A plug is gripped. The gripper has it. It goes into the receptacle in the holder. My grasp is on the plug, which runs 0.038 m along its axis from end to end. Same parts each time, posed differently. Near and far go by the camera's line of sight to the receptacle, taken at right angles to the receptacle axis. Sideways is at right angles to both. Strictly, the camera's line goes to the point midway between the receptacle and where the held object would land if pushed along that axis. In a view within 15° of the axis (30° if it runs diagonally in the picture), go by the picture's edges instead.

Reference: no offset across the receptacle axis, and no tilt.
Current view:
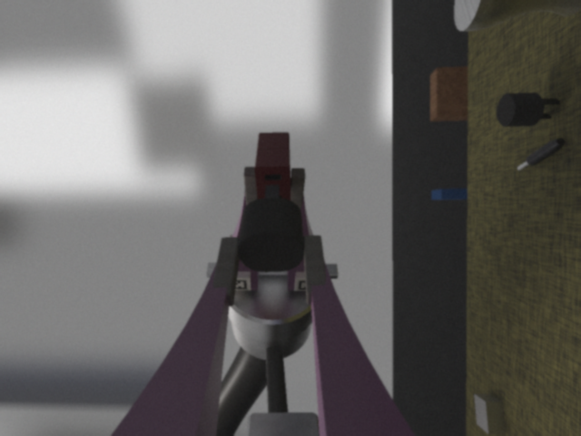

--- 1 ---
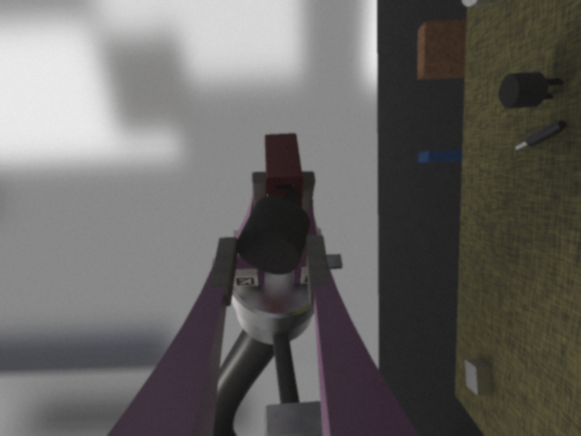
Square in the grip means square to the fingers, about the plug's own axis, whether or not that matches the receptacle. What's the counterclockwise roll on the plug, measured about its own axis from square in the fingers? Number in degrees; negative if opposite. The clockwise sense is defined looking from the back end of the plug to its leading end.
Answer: -25
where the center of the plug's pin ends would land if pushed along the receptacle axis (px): (288, 196)

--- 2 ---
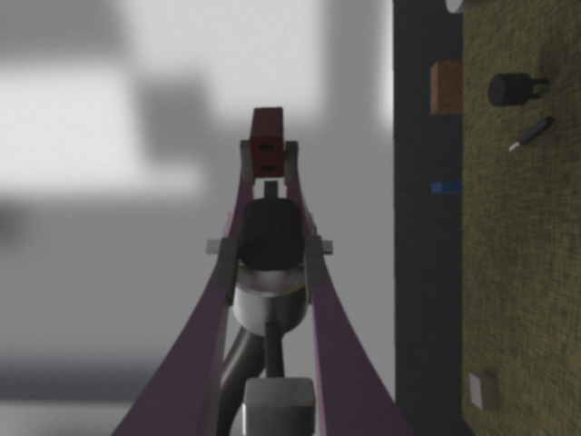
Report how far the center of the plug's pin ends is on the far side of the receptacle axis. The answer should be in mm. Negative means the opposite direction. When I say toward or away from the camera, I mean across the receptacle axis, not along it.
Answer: 3.1
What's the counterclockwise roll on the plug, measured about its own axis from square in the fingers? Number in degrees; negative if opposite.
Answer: 0
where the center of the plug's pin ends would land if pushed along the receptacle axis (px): (273, 163)

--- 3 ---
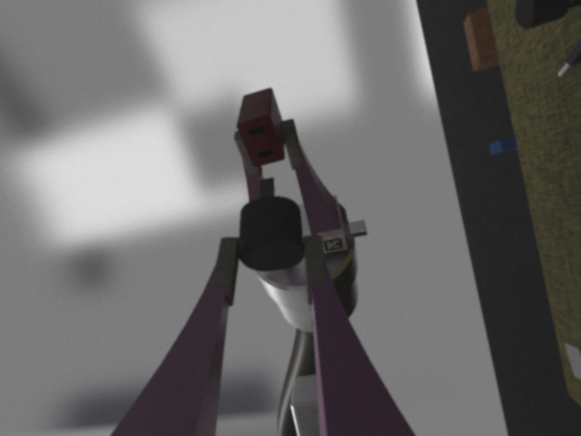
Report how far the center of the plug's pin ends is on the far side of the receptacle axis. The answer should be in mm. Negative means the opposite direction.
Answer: 12.2
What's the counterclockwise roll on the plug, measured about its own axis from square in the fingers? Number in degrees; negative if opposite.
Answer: 11
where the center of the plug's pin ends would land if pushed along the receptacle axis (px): (271, 165)

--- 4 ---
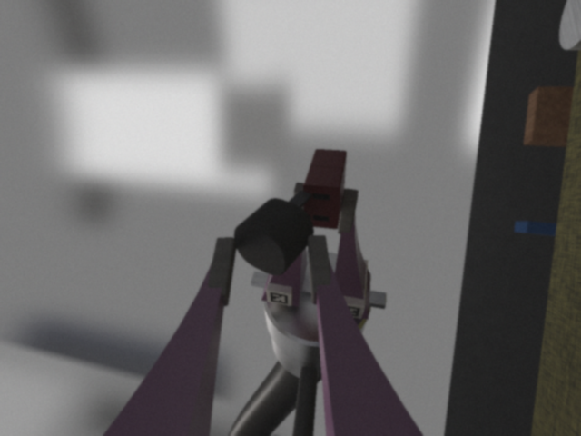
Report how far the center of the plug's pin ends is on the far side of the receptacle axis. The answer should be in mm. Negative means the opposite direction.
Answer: -0.9
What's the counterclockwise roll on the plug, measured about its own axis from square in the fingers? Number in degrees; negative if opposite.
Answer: -1
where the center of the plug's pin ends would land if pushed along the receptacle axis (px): (307, 202)

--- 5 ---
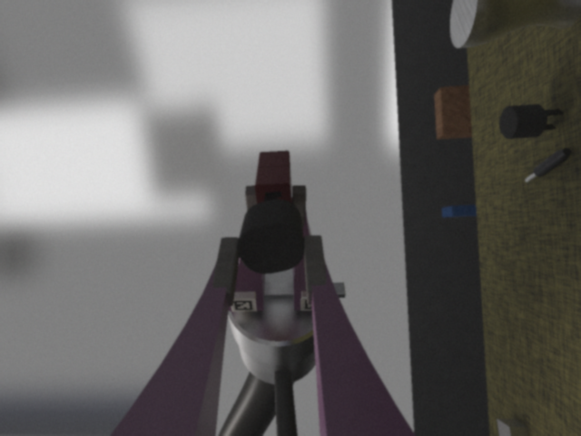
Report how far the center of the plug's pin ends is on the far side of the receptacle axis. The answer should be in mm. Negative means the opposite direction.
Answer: 0.0
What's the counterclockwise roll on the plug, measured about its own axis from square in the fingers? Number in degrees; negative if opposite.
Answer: 13
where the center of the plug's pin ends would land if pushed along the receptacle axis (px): (274, 205)

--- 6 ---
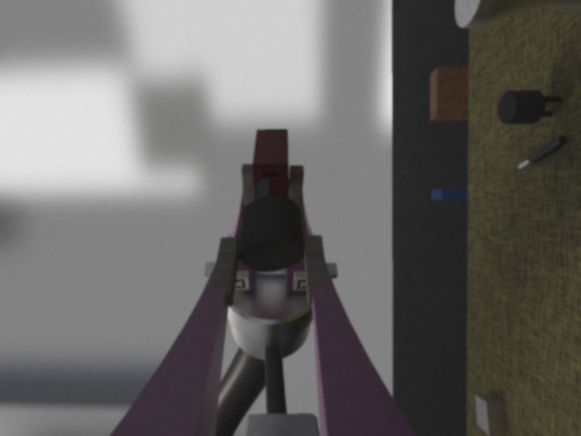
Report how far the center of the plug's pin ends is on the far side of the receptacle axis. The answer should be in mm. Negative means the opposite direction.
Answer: -2.6
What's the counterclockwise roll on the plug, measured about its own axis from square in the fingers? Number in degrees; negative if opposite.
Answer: 27
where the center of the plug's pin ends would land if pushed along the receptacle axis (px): (270, 180)

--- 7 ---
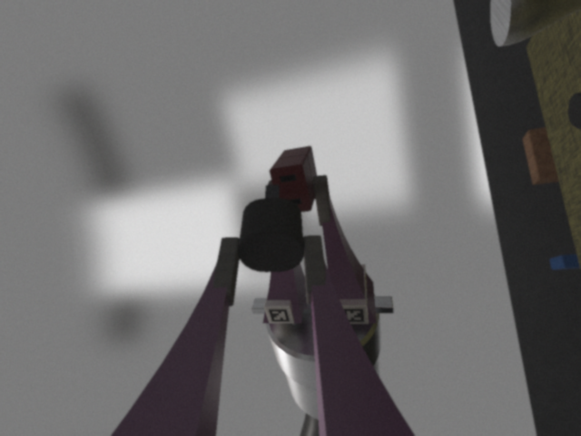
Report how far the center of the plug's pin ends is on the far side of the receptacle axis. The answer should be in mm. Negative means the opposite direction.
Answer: 3.7
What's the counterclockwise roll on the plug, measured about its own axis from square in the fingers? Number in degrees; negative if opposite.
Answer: 0
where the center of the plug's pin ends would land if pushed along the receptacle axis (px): (276, 190)
